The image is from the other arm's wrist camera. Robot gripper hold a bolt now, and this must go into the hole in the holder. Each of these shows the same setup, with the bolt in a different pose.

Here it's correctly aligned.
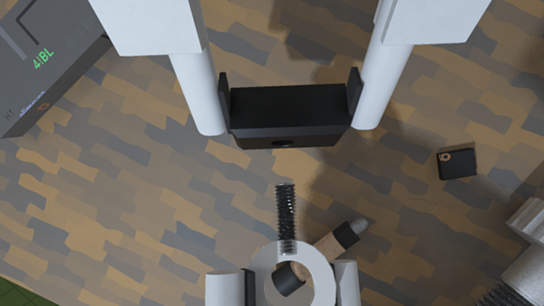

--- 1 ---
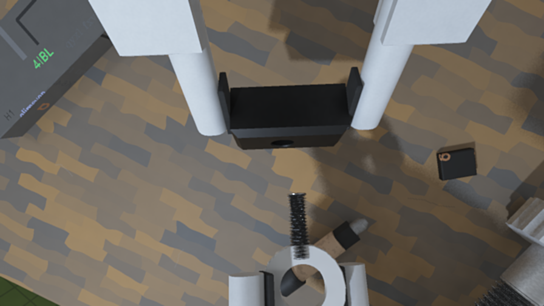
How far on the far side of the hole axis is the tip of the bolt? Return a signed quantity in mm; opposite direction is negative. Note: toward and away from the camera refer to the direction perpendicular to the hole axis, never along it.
9.2
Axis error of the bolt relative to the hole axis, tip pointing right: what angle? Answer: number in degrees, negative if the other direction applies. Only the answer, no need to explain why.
-1
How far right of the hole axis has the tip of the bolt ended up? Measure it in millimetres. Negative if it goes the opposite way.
4.3
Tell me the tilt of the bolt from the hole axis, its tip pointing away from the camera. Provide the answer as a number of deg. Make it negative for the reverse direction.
-3
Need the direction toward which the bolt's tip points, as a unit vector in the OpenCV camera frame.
[-0.05, -0.98, 0.21]
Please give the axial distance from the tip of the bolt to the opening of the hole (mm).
18.1 mm
